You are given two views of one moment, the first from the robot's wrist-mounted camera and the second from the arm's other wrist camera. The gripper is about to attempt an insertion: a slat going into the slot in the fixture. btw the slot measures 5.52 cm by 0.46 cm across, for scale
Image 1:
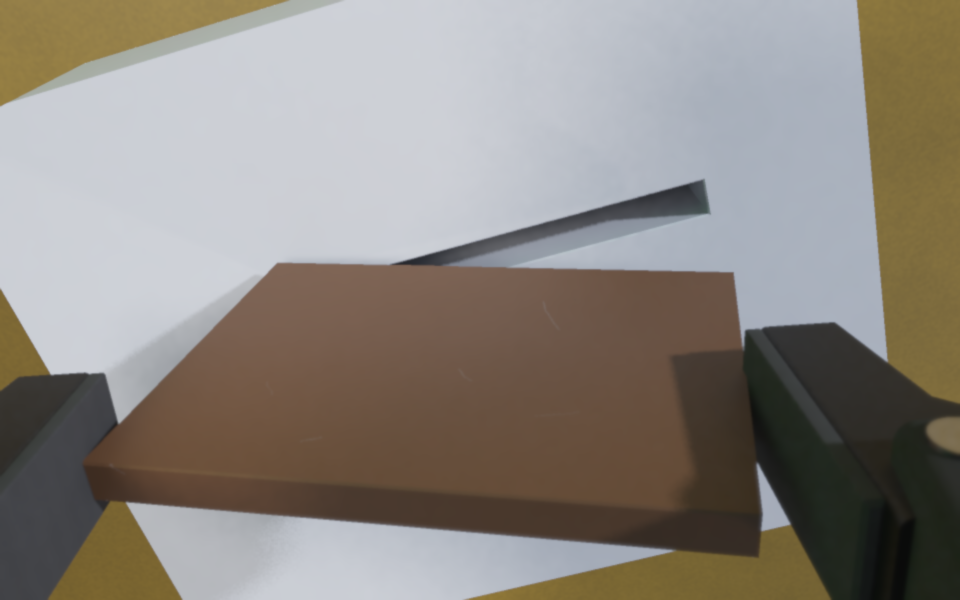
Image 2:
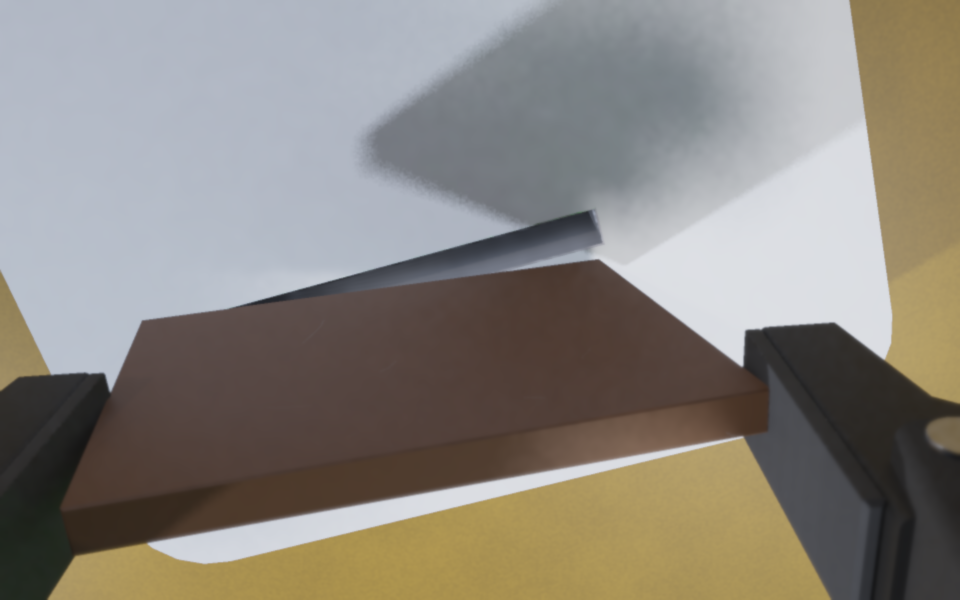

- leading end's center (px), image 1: [494, 281]
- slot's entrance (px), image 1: [491, 255]
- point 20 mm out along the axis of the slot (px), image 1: [498, 328]
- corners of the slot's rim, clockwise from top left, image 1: [281, 294], [703, 180], [709, 214], [294, 324]
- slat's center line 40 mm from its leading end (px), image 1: [399, 498]
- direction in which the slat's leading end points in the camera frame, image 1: [0.20, -0.45, 0.87]
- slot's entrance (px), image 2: [389, 282]
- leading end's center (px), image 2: [382, 303]
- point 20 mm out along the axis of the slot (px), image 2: [369, 340]
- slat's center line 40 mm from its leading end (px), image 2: [441, 461]
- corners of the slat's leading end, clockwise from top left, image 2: [142, 319], [598, 258], [599, 288], [149, 352]
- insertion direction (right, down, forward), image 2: [0.01, -0.33, 0.94]
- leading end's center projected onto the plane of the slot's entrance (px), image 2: [390, 282]
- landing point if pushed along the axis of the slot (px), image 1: [491, 255]
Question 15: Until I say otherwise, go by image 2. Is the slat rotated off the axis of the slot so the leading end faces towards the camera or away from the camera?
away
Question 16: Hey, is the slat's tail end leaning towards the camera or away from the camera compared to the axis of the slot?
towards
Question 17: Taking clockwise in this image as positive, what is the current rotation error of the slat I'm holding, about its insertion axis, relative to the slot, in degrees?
+12°
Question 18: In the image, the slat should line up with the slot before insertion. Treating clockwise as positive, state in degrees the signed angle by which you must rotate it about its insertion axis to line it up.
-12°
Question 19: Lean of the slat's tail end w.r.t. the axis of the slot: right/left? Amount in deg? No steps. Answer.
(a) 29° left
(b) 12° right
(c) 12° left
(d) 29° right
b
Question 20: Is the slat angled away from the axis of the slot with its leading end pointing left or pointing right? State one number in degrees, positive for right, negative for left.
-12
